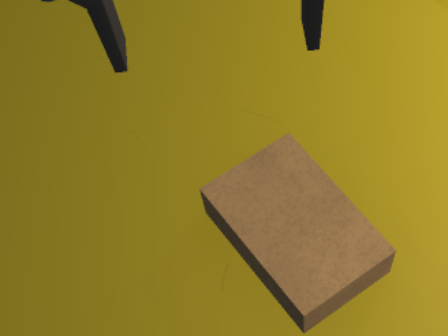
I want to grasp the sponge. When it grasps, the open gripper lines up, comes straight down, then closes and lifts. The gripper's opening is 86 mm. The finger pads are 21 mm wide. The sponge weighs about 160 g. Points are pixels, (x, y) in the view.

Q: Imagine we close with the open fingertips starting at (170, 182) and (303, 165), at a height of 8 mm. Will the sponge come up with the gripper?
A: No.
